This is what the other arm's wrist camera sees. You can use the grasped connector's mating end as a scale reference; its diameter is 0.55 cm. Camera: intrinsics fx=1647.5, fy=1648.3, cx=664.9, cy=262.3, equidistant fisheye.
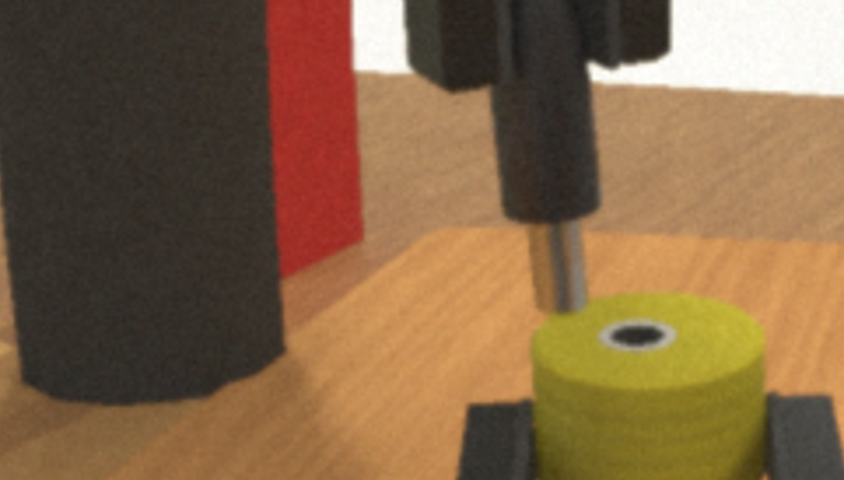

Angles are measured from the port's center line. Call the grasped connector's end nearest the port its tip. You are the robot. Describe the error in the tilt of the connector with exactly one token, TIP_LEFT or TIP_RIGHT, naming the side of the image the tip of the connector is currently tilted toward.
TIP_RIGHT

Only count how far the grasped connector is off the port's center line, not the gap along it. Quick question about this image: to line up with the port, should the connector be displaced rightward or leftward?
It should be displaced rightward.

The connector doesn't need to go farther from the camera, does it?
Yes, it does.

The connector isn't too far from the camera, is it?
No, it isn't.
